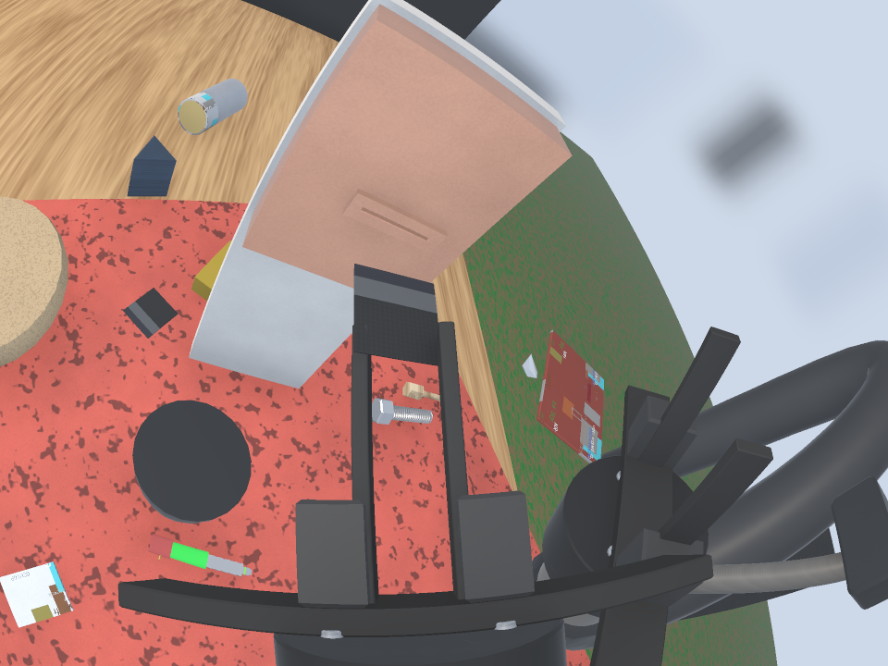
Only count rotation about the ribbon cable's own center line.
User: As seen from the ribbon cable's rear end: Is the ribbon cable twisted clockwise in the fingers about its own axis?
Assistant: Yes

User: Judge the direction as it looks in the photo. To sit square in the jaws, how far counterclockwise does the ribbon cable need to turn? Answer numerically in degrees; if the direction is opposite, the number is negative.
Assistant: +27
